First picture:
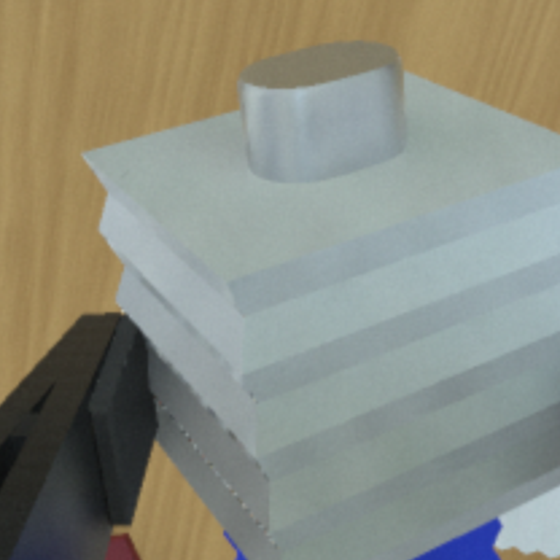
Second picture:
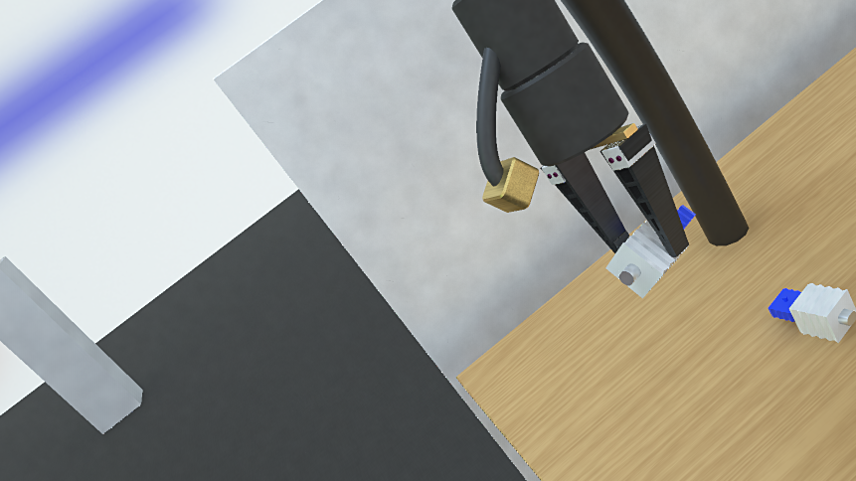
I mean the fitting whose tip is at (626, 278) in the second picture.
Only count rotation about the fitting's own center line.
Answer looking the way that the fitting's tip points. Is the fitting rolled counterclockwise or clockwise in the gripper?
clockwise
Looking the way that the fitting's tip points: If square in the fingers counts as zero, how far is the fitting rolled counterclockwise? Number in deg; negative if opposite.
-31
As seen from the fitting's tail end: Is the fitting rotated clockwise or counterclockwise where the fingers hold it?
clockwise
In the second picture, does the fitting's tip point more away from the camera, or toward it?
toward
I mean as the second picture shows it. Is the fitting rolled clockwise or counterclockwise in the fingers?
counterclockwise
